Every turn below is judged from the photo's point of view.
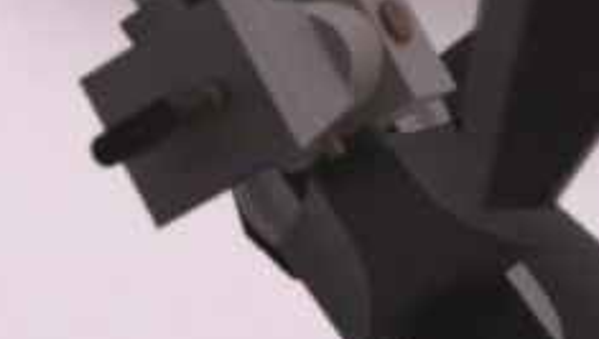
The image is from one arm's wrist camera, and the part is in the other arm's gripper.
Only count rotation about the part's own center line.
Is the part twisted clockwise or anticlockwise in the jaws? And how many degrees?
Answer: clockwise, 8.0°
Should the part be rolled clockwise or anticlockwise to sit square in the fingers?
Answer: anticlockwise
